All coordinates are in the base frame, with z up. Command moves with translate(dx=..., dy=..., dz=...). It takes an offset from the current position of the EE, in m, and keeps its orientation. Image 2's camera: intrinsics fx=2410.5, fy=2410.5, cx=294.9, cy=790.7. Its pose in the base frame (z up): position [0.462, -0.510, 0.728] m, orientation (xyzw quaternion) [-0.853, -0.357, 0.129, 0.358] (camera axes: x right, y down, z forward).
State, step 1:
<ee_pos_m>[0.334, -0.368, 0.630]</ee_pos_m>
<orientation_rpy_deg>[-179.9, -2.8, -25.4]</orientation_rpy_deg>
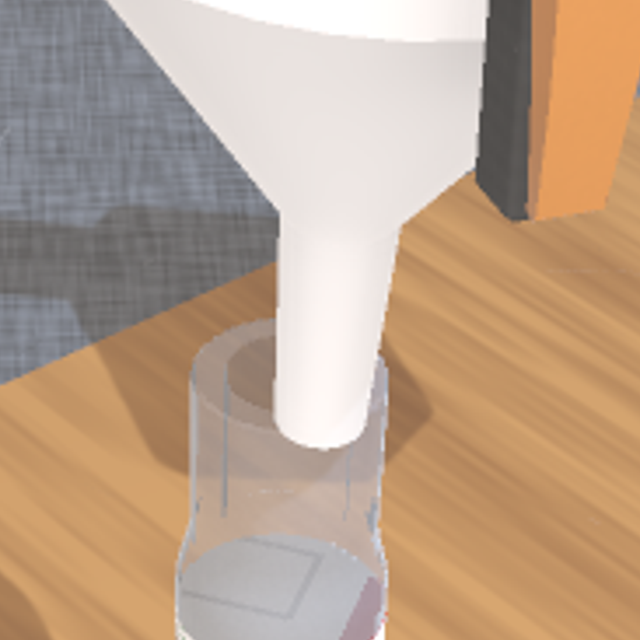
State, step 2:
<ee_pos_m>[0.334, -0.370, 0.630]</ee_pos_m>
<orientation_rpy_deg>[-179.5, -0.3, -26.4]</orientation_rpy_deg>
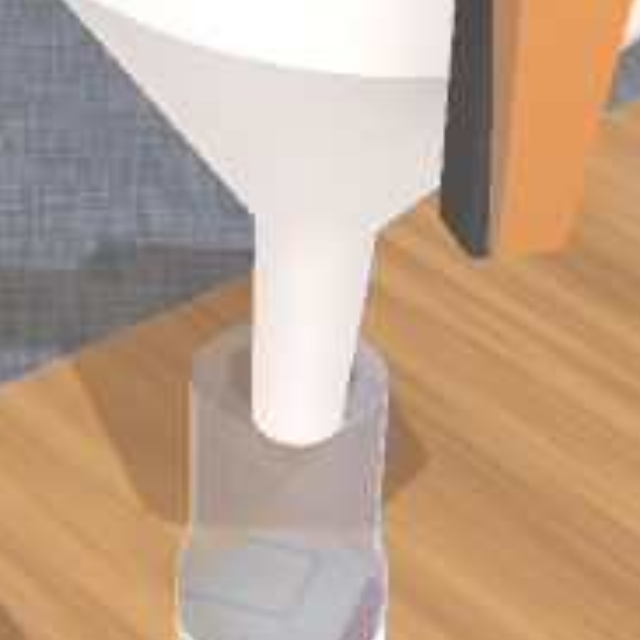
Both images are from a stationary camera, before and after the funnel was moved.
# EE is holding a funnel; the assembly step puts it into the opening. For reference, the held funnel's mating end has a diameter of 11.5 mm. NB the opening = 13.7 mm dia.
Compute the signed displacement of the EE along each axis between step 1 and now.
[0.000, -0.002, 0.000]
